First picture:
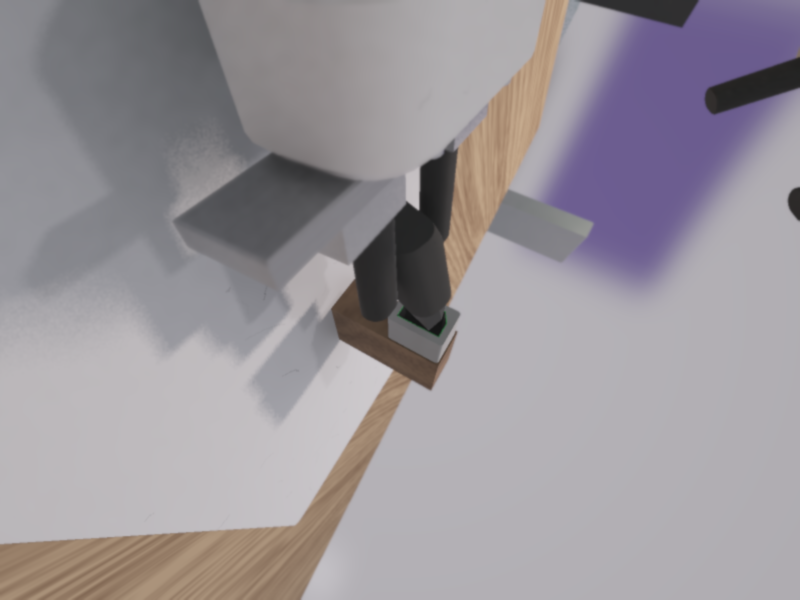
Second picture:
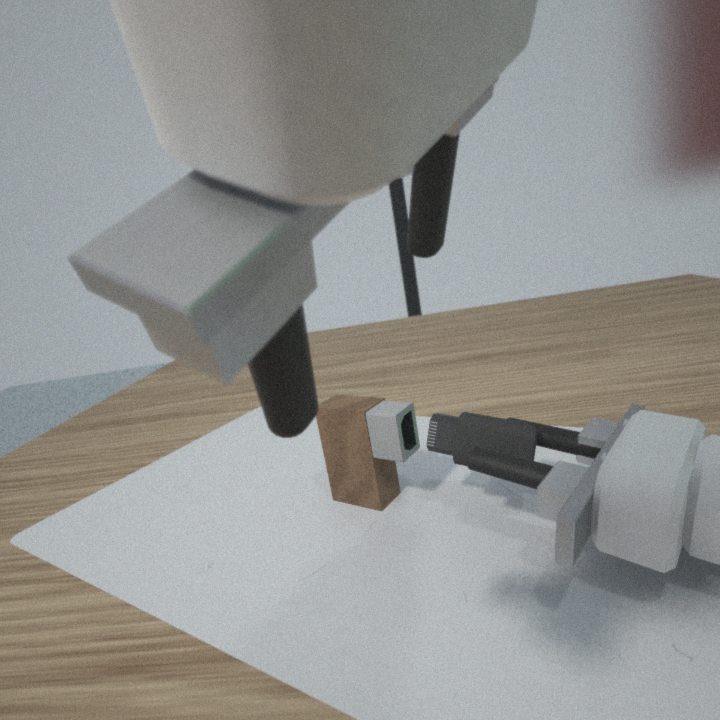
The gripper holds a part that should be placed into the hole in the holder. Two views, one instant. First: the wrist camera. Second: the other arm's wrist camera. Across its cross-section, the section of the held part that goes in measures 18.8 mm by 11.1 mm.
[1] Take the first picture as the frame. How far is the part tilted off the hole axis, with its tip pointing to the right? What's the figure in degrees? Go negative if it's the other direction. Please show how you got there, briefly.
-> Tip at (423, 306)
30 mm back along its center line: (410, 263)
If it were straight, that would be at (430, 259)
The difference has a component of 19.2 px to the left
At about 3.06 px/mm, that's 19.2 / 3.06 = 6.3 mm
Its tail end leans asin(6.3 / 30) = 12° that way, so its tip points to the right
Answer: 12

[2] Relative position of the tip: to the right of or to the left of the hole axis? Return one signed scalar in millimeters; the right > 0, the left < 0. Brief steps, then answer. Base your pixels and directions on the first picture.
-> Tip at (423, 306), hole at (424, 315)
Gap along the axis ≈ 11.7 mm
Pushed straight in, it lands at (421, 320)
Its miss has a component of 2.3 px to the left
Scale that way ≈ 2.37 px/mm
Offset = 2.3 / 2.37 = 1.0 mm
Answer: -1.0

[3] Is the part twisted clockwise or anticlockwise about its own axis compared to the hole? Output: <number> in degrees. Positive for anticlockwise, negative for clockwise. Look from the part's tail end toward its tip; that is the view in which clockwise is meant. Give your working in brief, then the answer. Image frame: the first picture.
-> Across its tip, its midline runs from (412, 315) to (434, 297)
Matched to the hole, that would run from (416, 317) to (430, 294)
So it's rolled about 21° clockwise
Answer: -21

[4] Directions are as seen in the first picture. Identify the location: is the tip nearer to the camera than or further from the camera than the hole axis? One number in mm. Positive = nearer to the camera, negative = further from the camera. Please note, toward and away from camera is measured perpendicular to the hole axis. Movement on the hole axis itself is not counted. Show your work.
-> The first picture: tip at (423, 306), hole at (424, 315)
The second picture: tip at (431, 431), hole at (408, 432)
Let g be the gap along the axis, d the offset away from the first picture's camera, and s the offset to the right in the first picture
s ≈ -1.0 mm
In the first picture it looks 3.5 mm out along the axis: 0.5 g + 0.87 d + 0.01 s = 3.5
In the second picture it looks 11.4 mm out along the axis: 0.86 g - 0.34 d - 0.37 s = 11.4
Solving: g = 11.8 mm, d = -2.7 mm
Answer: 2.7

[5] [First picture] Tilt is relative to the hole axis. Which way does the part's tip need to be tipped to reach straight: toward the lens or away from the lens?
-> Toward the lens, by 4°.

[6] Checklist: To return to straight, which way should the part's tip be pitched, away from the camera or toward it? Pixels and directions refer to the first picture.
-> The tip should be pitched 4° toward the camera.

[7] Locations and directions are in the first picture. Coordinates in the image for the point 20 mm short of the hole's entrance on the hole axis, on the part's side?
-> (428, 289)

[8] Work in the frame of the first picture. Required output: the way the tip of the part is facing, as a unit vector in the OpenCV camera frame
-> [0.19, 0.47, 0.86]

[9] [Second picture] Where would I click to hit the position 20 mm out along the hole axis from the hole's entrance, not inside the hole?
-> (443, 435)

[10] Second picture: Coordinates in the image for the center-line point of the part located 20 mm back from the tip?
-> (470, 439)

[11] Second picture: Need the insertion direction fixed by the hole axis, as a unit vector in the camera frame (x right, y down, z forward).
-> [-0.81, -0.01, 0.59]

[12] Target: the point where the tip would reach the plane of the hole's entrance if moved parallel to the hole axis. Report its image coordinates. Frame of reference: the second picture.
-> (411, 429)

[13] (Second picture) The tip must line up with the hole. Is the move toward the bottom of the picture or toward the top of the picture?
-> Down

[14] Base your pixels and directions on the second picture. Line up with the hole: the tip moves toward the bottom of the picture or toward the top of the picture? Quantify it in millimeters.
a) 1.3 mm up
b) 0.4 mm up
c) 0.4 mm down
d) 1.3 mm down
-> d

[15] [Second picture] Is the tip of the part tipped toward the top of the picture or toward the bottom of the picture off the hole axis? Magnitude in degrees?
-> Up, 5°

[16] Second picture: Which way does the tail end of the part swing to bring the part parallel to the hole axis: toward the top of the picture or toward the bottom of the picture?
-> Up

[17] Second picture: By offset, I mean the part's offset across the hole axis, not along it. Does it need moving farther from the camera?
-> No.

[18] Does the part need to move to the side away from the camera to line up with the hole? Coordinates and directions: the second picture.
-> No
